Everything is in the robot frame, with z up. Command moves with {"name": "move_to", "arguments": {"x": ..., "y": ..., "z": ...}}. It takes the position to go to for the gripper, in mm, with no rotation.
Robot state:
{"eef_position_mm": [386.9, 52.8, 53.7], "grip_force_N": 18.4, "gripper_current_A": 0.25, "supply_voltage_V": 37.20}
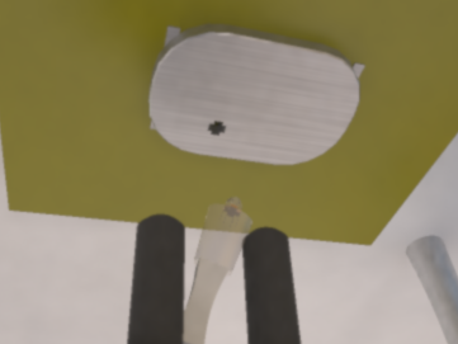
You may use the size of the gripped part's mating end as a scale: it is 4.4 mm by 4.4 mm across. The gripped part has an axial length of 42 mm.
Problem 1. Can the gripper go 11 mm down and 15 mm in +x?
{"name": "move_to", "arguments": {"x": 401.9, "y": 52.8, "z": 42.7}}

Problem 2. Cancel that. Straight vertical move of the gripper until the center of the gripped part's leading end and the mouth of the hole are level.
{"name": "move_to", "arguments": {"x": 386.9, "y": 52.8, "z": 31.7}}

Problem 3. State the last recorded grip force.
18.4 N
